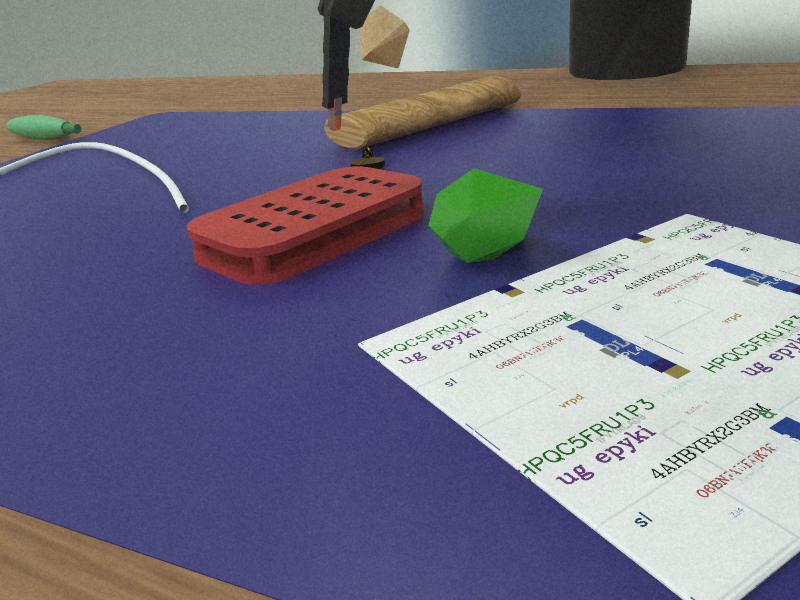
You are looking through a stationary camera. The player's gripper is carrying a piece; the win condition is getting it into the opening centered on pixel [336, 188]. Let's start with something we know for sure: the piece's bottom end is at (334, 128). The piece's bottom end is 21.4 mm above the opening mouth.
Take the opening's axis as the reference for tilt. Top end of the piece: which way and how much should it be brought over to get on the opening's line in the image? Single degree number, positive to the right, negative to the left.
-8.8°
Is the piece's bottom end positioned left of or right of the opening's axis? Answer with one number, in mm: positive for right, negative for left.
2.3
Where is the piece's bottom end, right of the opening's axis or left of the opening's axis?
right
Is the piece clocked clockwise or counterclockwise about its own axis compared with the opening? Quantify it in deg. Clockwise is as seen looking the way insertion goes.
Hard to tell from this view: probably between 20.0 degrees clockwise and 25.0 degrees counterclockwise. I'd look again from closer, or from another side.
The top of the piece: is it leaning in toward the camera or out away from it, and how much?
In toward the camera, 14.5 degrees
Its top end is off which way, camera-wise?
Toward the camera.
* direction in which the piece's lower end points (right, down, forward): [-0.09, 0.77, 0.64]
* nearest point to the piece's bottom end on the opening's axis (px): (327, 130)
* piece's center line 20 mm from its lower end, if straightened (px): (326, 70)
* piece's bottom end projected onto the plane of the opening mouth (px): (342, 186)
